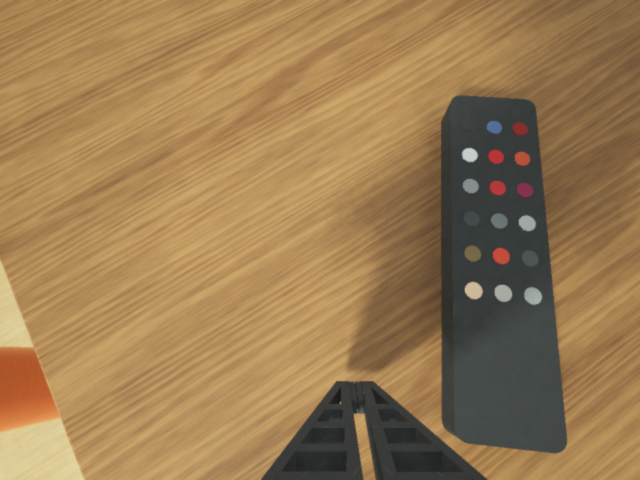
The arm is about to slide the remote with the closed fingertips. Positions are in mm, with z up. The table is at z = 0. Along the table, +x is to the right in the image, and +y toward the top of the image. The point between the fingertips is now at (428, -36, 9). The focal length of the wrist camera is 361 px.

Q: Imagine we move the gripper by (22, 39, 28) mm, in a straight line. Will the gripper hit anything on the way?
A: No.
